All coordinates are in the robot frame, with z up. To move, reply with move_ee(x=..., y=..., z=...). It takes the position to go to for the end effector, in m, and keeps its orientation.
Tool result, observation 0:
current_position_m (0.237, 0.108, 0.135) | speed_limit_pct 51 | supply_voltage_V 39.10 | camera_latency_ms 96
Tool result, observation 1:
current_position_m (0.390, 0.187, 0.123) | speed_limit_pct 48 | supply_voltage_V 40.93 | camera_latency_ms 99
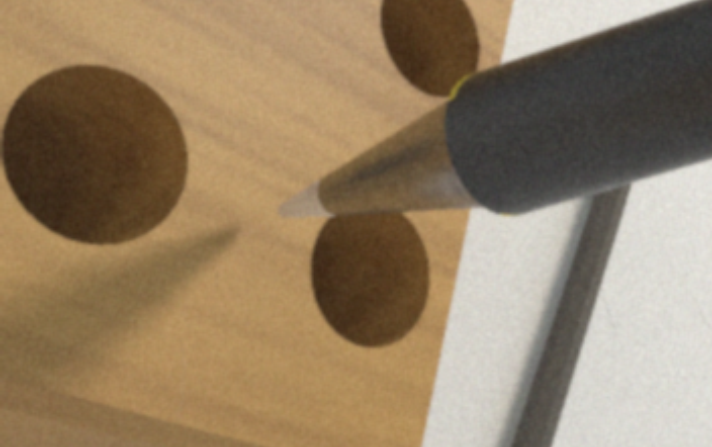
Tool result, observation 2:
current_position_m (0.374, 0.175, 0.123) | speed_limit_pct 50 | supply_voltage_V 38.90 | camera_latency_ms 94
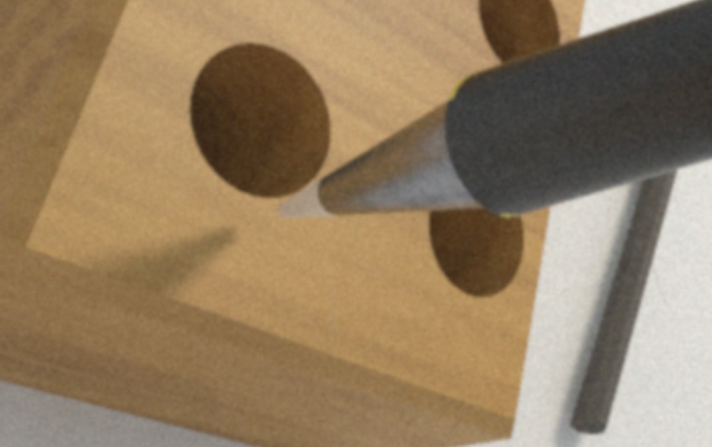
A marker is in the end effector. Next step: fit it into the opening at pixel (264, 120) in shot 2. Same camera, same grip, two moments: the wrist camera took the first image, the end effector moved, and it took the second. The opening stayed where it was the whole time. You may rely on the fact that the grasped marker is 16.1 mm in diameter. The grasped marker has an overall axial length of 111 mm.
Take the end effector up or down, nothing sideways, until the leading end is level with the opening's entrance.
move_ee(x=0.374, y=0.175, z=0.119)

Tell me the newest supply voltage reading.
38.90 V
